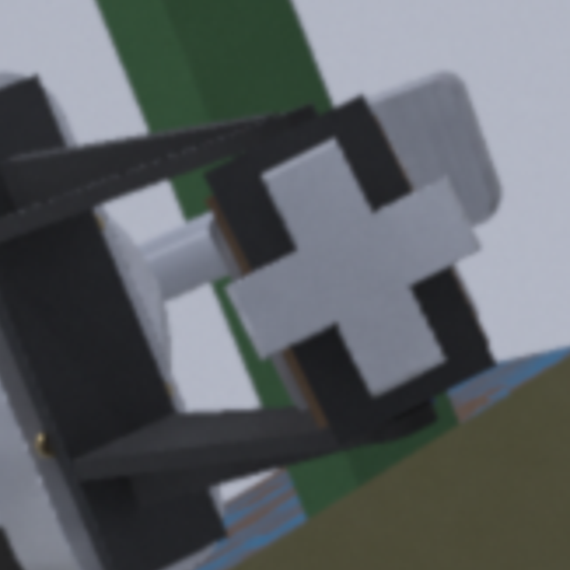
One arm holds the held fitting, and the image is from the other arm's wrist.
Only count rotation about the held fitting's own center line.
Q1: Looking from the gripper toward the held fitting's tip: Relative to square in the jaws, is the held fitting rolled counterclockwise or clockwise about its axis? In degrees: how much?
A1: 4.7 degrees clockwise
